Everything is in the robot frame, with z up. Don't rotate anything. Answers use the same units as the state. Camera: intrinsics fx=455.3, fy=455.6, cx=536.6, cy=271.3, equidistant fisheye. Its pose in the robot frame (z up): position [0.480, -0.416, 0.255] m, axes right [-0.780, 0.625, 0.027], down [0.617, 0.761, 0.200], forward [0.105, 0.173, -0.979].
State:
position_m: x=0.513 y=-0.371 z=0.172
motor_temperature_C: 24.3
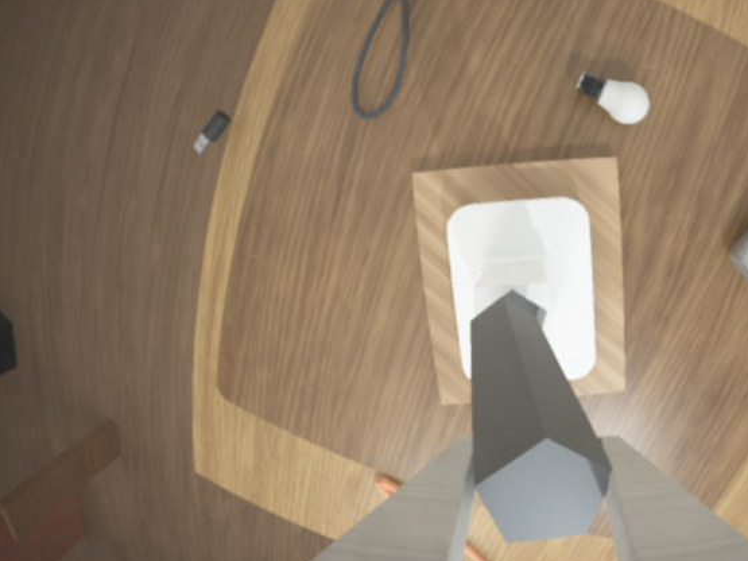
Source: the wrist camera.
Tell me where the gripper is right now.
x=0.513 y=-0.371 z=0.172
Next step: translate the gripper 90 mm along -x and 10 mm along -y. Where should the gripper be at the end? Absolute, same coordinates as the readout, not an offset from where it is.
x=0.423 y=-0.381 z=0.172
